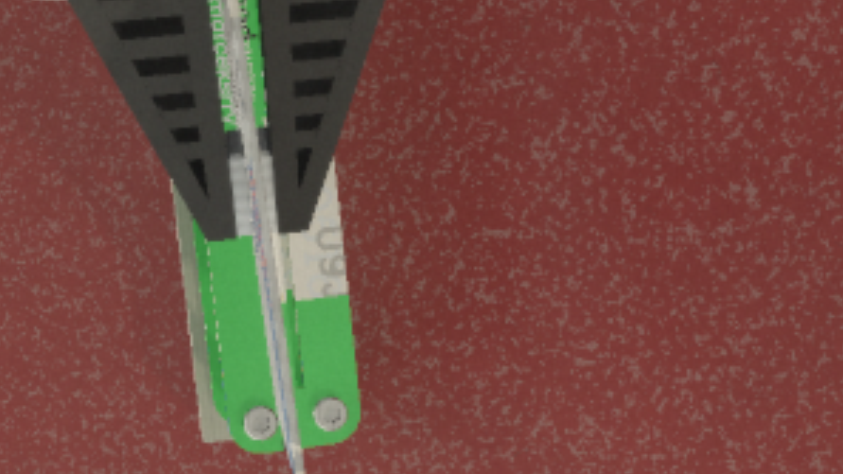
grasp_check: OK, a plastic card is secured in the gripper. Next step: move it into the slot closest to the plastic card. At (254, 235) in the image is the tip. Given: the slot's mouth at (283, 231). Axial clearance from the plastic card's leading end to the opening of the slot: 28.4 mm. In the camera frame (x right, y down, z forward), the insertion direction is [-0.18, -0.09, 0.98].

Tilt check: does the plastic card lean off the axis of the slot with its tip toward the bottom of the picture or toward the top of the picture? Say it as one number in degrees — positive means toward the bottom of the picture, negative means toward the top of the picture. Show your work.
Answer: Tip at (254, 235)
50 mm back along its center line: (257, 216)
If it were straight, that would be at (299, 239)
The difference has a component of 22.4 px toward the top of the picture
At about 8.7 px/mm, that's 22.4 / 8.7 = 2.6 mm
Its back end leans asin(2.6 / 50) = 3° that way, so its tip points toward the bottom of the picture
Final answer: 3

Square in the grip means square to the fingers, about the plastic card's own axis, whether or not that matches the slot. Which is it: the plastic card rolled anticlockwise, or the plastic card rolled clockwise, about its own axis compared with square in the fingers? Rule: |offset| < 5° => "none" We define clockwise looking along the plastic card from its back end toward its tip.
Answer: none

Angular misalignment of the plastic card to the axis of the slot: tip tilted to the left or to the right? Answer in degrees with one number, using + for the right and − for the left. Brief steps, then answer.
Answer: Tip at (254, 235)
50 mm back along its center line: (257, 216)
If it were straight, that would be at (299, 239)
The difference has a component of 41.1 px to the left
At about 8.62 px/mm, that's 41.1 / 8.62 = 4.8 mm
Its back end leans asin(4.8 / 50) = 6° that way, so its tip points to the right
Final answer: 6

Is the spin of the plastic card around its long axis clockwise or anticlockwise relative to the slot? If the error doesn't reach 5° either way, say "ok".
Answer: ok

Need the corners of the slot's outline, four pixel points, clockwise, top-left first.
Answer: (262, 77), (270, 76), (303, 381), (296, 382)

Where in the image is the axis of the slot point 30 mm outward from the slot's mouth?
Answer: (307, 232)

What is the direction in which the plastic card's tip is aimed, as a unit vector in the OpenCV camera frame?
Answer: [-0.08, -0.04, 1.00]

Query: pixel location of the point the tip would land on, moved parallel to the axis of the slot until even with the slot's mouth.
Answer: (237, 234)

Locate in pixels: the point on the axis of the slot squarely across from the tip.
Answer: (306, 232)
